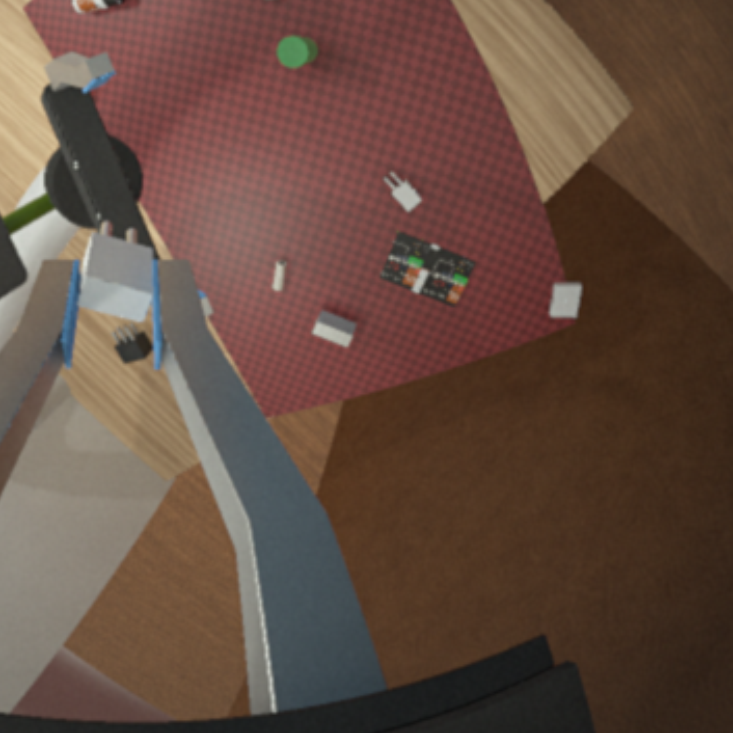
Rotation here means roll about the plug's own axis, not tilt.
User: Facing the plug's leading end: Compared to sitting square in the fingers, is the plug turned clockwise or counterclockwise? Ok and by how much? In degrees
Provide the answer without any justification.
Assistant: counterclockwise, 18 degrees

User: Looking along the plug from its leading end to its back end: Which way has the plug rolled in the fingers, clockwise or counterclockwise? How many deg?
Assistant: counterclockwise, 18 degrees

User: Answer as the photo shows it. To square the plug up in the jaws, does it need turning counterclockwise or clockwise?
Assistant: counterclockwise
